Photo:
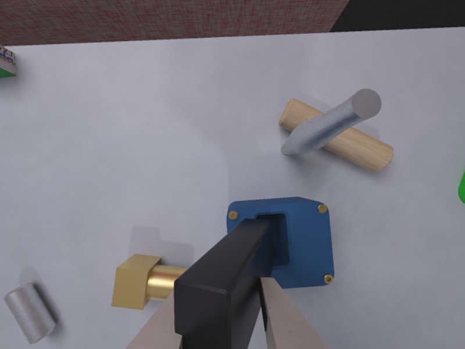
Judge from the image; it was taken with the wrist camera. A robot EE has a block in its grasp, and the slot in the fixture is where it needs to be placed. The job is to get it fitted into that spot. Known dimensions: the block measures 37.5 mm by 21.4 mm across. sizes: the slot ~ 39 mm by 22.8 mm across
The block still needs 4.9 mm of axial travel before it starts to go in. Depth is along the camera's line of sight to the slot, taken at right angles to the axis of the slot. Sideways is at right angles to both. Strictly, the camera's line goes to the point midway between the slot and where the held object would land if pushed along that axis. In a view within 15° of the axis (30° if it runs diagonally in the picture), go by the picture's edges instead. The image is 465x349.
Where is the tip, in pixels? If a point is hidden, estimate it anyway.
(257, 244)
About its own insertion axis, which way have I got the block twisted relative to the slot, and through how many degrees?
Clockwise, through 4.8 degrees.
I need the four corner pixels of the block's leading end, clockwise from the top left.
(244, 218), (271, 221), (271, 271), (244, 266)
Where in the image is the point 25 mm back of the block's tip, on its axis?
(248, 260)
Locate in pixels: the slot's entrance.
(273, 240)
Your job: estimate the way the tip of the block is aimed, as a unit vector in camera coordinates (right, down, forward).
[0.34, -0.05, 0.94]
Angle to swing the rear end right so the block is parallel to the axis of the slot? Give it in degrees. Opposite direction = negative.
19.9
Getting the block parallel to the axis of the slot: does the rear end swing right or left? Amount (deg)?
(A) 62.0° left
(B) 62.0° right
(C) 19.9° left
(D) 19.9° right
D
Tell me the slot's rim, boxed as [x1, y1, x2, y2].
[256, 213, 290, 268]
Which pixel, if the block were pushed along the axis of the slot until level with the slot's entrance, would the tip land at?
(257, 242)
